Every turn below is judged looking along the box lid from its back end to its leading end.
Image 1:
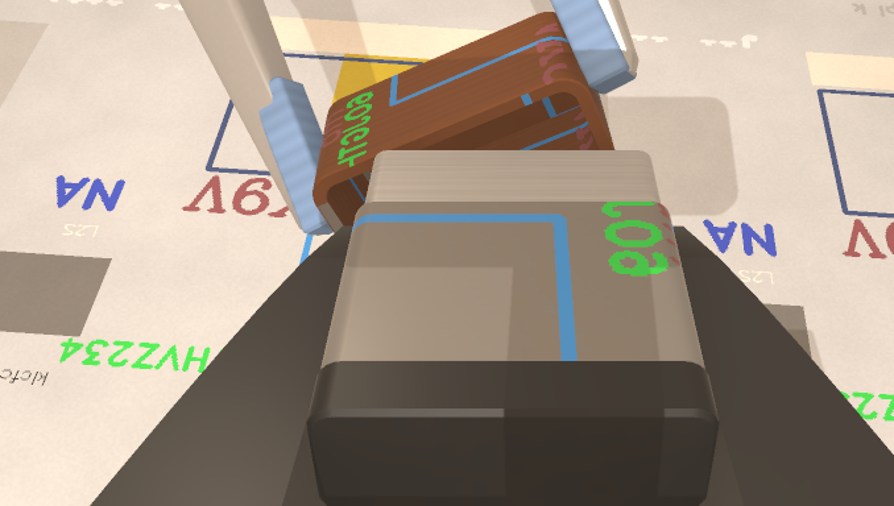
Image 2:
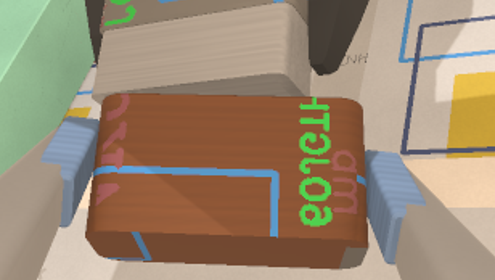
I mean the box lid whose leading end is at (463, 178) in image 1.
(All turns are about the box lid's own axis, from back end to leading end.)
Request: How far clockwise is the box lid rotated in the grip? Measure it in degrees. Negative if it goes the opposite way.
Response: -6.8
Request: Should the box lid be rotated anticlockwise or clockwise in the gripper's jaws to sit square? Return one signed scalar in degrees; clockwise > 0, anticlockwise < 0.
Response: +6.8
